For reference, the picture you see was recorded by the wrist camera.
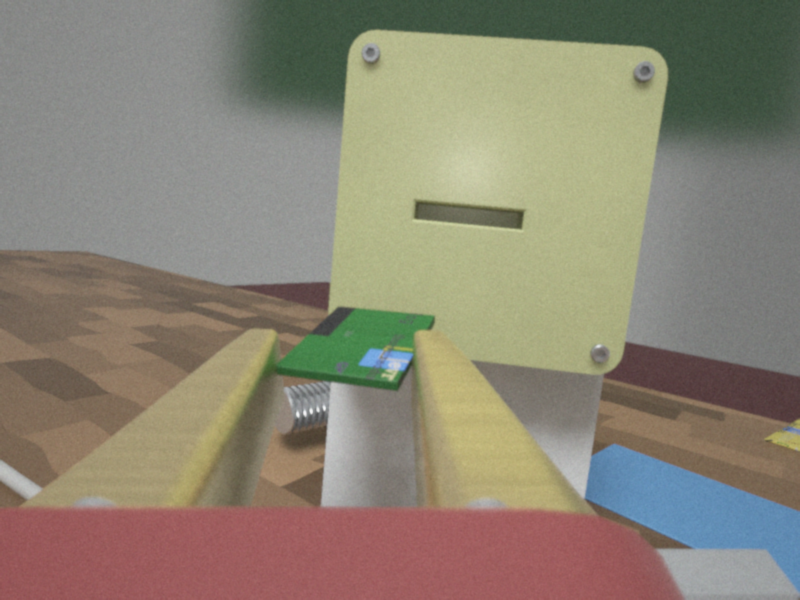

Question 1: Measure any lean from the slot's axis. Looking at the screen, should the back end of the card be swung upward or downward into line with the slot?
upward
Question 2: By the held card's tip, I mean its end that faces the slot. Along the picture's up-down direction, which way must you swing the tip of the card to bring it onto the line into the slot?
Downward
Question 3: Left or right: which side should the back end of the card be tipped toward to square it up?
Right
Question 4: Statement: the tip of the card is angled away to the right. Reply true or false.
true
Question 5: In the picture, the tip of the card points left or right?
right
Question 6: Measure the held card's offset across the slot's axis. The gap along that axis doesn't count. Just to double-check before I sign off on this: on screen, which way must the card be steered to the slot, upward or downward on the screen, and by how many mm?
Upward, 23 mm
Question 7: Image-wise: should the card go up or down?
Up
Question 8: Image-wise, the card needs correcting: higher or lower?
Higher
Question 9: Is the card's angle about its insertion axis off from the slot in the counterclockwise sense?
Yes.
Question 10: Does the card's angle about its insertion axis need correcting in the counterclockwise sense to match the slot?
No.
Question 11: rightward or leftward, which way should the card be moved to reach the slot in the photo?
rightward
